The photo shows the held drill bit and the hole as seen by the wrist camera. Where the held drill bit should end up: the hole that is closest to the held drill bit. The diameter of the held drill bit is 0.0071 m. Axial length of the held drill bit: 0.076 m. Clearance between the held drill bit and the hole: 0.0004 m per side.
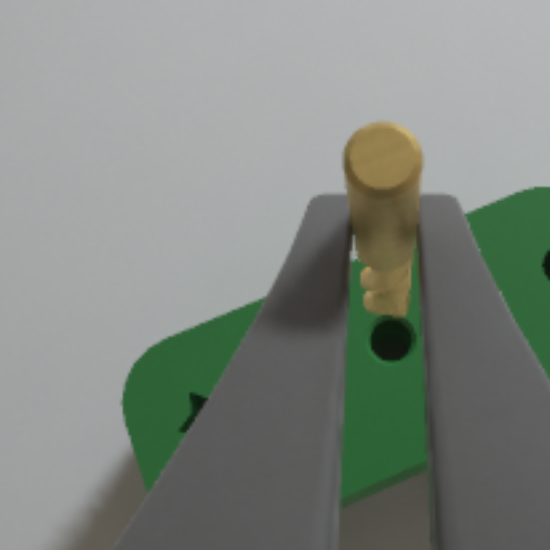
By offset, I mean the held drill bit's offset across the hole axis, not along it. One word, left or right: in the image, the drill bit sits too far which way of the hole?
left

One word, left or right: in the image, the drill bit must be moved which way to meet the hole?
right

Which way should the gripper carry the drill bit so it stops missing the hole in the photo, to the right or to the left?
It should carry it to the right.

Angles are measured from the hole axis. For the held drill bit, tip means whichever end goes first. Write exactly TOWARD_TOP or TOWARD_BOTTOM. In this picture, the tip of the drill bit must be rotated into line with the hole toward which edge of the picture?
TOWARD_BOTTOM
